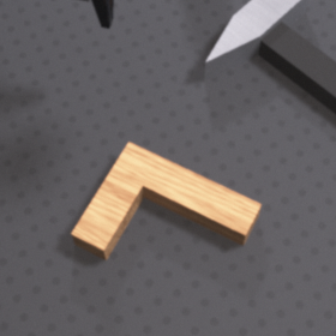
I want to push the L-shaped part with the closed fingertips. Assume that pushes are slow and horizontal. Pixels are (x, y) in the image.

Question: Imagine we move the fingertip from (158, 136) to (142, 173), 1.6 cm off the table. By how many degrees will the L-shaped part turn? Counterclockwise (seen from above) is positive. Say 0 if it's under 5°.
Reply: 15
